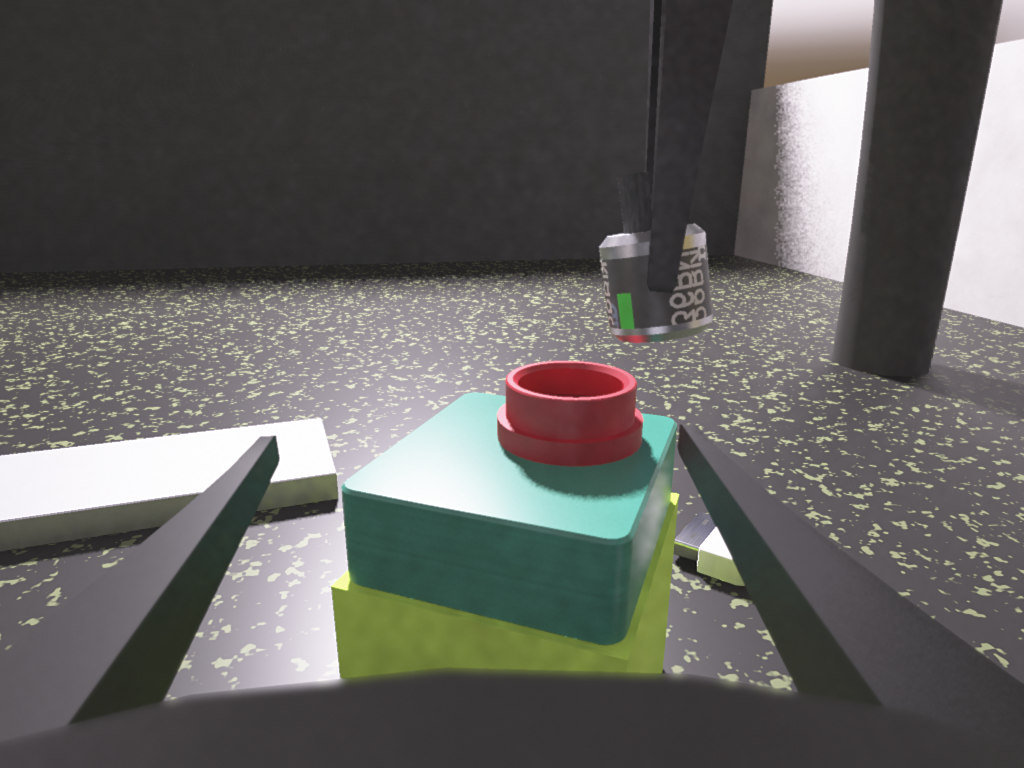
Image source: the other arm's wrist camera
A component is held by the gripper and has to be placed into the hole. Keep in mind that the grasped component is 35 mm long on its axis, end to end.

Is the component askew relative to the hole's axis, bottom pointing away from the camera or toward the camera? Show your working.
If it were straight, the component would be seen about 77° from end-on
It's seen about 81° from end-on
Its back end leans 81 - 77 = 4° away from the camera, so its bottom points toward the camera
So: toward

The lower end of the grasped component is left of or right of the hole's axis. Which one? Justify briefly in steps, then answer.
Bottom at (661,333), hole at (570,378)
Gap along the axis ≈ 12.0 mm
Pushed straight in, it lands at (657,384)
Its miss has a component of 86.7 px right
Scale that way ≈ 4.3 px/mm
Offset = 86.7 / 4.3 = 20.2 mm
So: right

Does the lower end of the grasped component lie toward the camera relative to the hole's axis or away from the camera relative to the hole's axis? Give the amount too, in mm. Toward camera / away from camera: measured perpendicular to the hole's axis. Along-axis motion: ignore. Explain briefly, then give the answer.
Bottom at (661,333), hole at (570,378)
Gap along the axis ≈ 12.0 mm
Pushed straight in, it lands at (657,384)
Its miss has a component of 1.4 px toward the camera
Scale that way ≈ 1.29 px/mm
Offset = 1.4 / 1.29 = 1.1 mm
So: toward, 1.1 mm

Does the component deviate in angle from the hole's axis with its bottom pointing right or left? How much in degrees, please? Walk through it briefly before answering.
Bottom at (661,333)
30 mm back along its center line: (646,197)
If it were straight, that would be at (671,196)
The difference has a component of 24.0 px left
At about 4.76 px/mm, that's 24.0 / 4.76 = 5.0 mm
Its back end leans asin(5.0 / 30) = 10° that way, so its bottom points right
So: right, 10°

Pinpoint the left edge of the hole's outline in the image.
(518,375)

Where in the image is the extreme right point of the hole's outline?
(624,381)

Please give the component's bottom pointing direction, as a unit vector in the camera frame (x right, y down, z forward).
[0.15, 0.96, 0.22]

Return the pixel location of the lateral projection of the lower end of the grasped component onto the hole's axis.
(572,329)
